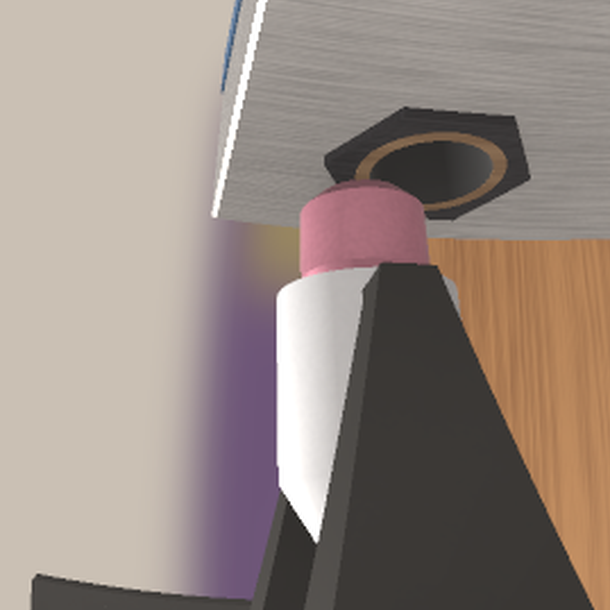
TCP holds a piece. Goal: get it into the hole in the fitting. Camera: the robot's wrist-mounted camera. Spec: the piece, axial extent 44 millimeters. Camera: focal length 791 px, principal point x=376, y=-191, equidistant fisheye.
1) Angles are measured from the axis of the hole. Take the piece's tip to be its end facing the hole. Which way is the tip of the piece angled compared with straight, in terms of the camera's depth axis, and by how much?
Toward the camera, 3°

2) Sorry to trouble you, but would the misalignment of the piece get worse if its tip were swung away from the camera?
No

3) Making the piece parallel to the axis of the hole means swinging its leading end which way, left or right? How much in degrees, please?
0°

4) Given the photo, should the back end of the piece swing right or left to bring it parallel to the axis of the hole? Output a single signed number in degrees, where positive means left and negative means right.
0

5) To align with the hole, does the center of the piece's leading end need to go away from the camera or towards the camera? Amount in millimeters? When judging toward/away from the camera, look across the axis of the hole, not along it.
2 mm towards

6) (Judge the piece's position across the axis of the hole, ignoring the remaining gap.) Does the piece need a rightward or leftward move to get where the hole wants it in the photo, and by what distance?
Rightward, 9 mm

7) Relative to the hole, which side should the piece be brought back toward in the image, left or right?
Right

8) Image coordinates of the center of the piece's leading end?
x=361, y=198

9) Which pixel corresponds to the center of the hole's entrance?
x=431, y=174

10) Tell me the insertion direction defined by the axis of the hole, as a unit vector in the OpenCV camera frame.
[-0.05, -0.53, 0.85]

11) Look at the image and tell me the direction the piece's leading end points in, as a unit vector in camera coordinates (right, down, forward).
[-0.06, -0.57, 0.82]

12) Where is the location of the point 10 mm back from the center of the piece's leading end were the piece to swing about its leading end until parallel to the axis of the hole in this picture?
x=364, y=267

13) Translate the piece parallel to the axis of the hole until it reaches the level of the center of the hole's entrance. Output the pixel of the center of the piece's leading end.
x=360, y=188
